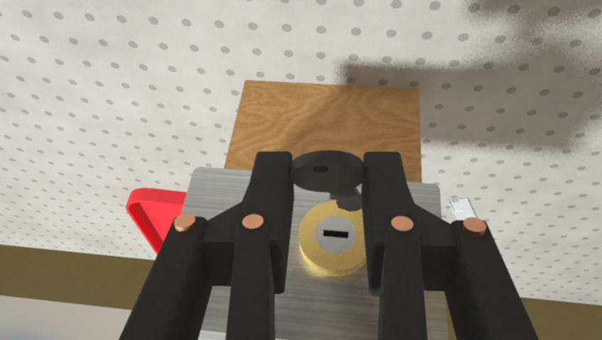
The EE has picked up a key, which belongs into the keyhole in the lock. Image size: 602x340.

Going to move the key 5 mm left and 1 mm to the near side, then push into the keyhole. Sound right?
No. Swing the key's back end 16° right and 8° to the far side, pivoting on its tip. Roll it 4° clockwise, as seen from its back end. Then make that move, and slide it straight in.
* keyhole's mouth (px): [335, 234]
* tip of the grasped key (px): [353, 208]
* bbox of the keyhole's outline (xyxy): [322, 229, 348, 238]
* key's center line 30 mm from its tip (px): [324, 169]
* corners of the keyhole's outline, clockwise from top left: [323, 229], [348, 231], [348, 238], [322, 236]
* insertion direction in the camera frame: [0.05, 0.53, 0.85]
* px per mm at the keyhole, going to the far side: 2.6
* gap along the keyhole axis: 19 mm
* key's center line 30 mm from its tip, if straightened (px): [359, 154]
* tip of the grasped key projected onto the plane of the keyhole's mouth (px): [350, 233]
